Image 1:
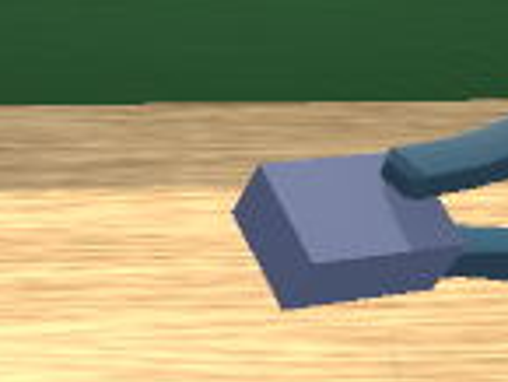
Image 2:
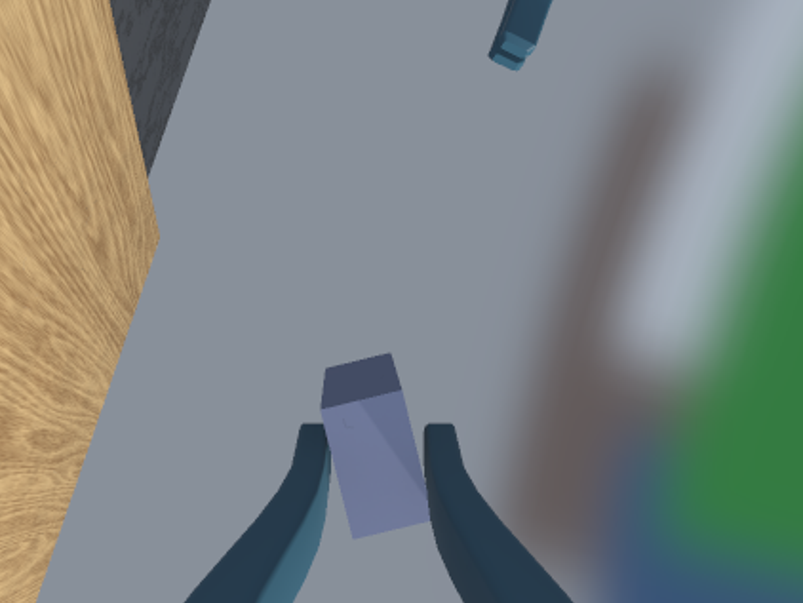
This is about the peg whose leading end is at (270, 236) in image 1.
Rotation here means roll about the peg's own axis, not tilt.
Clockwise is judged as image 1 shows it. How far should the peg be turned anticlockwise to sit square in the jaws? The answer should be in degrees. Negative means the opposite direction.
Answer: +13

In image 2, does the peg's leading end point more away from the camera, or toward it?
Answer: Away

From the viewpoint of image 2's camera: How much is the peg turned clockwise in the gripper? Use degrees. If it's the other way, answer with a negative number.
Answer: -13
